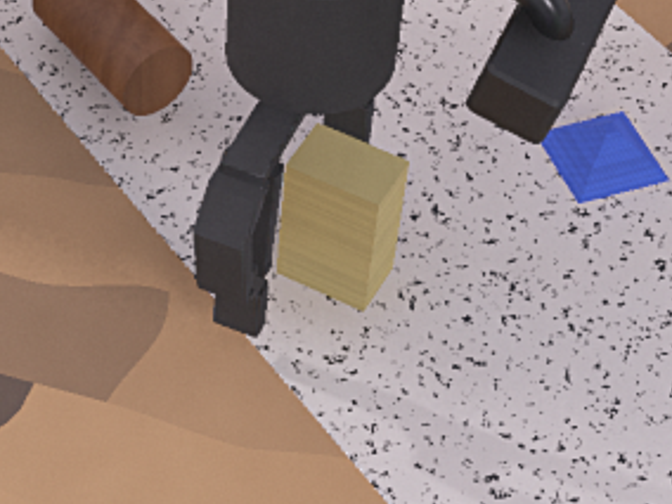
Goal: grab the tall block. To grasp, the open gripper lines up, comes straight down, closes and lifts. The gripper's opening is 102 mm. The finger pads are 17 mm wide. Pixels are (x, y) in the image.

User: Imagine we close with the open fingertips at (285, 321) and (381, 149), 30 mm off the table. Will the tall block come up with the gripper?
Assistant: Yes
